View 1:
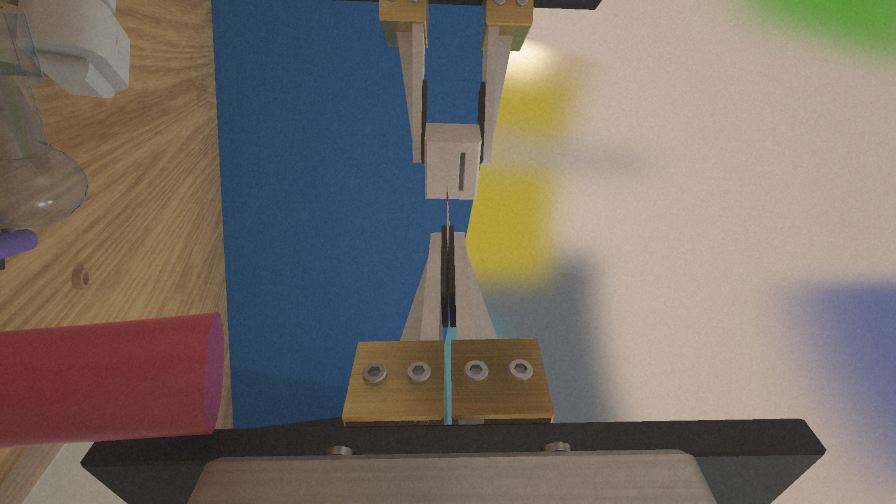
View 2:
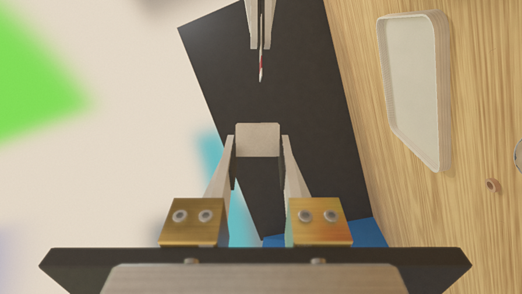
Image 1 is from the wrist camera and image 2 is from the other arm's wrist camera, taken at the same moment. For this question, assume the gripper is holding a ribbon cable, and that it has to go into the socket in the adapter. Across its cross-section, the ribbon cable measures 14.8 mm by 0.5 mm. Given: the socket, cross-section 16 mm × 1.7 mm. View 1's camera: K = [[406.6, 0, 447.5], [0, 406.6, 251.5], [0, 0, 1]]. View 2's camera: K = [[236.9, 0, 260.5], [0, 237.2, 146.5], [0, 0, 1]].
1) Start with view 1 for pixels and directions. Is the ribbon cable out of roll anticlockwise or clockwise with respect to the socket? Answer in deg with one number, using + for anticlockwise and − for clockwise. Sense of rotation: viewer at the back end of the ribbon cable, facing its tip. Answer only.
4

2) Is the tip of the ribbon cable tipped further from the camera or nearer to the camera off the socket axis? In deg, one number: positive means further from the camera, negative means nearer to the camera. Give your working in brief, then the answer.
Tip at (447, 205)
20 mm back along its center line: (448, 240)
If it were straight, that would be at (448, 240)
The difference has a component of 0.0 px nearer to the camera
At about 2.68 px/mm, that's 0.0 / 2.68 = 0.0 mm
Its back end leans asin(0.0 / 20) = 0° that way
So: 0

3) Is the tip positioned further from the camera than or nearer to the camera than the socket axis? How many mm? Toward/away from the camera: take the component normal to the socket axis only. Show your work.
View 1: tip at (447, 205), socket at (461, 172)
View 2: tip at (260, 79), socket at (250, 123)
Let g be the gap along the axis, d the offset away from view 1's camera, and s the offset to the right in view 1
s ≈ -5.3 mm
In view 1 it looks 10.5 mm out along the axis: 0.46 g + 0.89 d + 0.03 s = 10.5
In view 2 it looks 23.1 mm out along the axis: 1.0 g - 0.03 d = 23.1
Solving: g = 23.1 mm, d = 0.0 mm
So: 0.0 mm

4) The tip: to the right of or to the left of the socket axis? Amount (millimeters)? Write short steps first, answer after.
Tip at (447, 205), socket at (461, 172)
Gap along the axis ≈ 23.1 mm
Pushed straight in, it lands at (447, 173)
Its miss has a component of 13.8 px to the left
Scale that way ≈ 2.61 px/mm
Offset = 13.8 / 2.61 = 5.3 mm
So: Left, 5.3 mm
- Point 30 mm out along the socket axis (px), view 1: (464, 215)
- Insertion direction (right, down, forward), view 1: [0.00, -0.62, 0.79]
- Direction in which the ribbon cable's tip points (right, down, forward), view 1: [0.00, -0.62, 0.79]
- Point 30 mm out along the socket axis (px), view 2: (250, 65)
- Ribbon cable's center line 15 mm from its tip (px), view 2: (260, 49)
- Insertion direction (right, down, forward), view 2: [0.00, 1.00, 0.07]
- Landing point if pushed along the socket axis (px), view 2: (260, 123)
